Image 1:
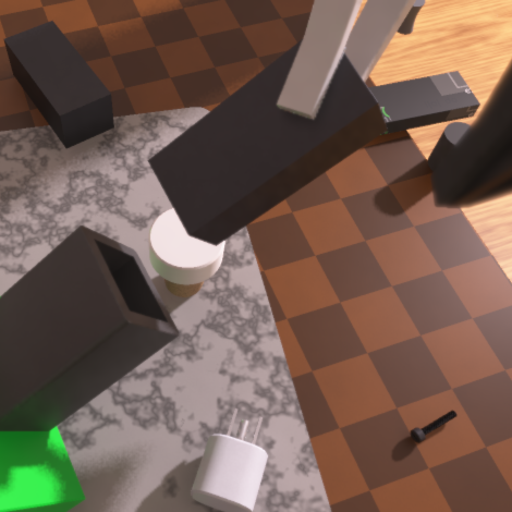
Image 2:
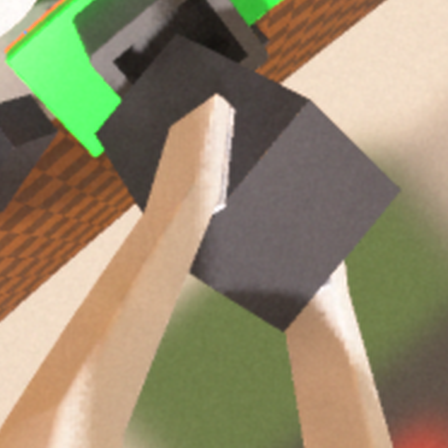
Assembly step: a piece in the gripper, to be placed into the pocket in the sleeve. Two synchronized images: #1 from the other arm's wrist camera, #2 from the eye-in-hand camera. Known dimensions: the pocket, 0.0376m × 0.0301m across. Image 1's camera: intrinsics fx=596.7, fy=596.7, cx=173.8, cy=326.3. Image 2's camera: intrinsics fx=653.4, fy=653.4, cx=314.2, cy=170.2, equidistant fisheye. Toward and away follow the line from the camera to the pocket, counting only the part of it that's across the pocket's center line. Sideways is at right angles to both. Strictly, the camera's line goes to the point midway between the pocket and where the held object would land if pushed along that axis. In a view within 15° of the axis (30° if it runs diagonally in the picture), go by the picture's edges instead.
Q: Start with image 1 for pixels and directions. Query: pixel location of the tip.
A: x=183, y=205

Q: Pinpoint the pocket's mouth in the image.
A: x=131, y=281

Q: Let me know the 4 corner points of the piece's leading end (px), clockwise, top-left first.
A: x=147, y=160, x=178, y=178, x=216, y=246, x=188, y=236

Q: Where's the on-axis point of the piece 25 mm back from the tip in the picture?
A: x=232, y=169

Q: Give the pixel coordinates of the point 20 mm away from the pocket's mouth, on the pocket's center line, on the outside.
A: x=167, y=253

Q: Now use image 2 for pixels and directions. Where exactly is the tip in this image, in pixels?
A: x=171, y=113

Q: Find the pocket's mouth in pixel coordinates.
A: x=182, y=58

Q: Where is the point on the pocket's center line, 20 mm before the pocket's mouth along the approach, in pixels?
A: x=196, y=72

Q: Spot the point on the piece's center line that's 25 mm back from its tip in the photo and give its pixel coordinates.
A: x=198, y=138

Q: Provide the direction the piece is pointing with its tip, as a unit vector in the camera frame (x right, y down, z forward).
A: [-0.47, -0.32, 0.82]

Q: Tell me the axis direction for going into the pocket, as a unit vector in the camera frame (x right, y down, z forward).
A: [-0.41, -0.37, 0.83]

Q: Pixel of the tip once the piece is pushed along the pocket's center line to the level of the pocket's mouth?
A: x=148, y=82

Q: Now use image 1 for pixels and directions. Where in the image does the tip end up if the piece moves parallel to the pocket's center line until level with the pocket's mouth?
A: x=120, y=257

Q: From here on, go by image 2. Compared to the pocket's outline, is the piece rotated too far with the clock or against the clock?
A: against

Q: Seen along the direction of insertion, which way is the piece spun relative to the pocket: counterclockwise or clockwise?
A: It's spun counterclockwise.

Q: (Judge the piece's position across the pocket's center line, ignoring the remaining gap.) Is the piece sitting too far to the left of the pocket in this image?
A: Yes

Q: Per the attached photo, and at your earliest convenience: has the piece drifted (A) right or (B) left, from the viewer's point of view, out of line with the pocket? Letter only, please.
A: B

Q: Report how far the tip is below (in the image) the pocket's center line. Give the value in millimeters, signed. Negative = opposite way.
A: 7

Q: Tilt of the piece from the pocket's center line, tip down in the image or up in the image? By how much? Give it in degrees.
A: 2 degrees down

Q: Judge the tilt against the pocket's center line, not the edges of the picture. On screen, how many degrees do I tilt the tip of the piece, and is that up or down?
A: 2°, up

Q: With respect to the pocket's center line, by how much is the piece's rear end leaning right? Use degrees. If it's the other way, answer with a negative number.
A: 4

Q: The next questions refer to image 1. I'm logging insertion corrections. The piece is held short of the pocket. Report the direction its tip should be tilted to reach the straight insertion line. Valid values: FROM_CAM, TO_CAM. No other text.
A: TO_CAM
